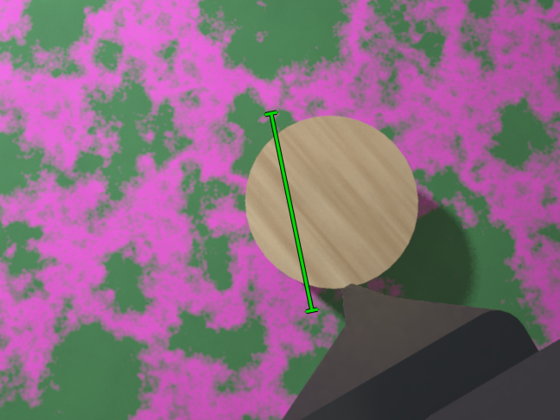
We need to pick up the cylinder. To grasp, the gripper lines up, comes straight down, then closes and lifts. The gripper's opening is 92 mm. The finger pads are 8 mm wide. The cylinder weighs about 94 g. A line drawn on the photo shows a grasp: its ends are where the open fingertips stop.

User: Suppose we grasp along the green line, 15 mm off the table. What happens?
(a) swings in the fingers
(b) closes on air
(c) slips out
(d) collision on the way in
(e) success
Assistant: e
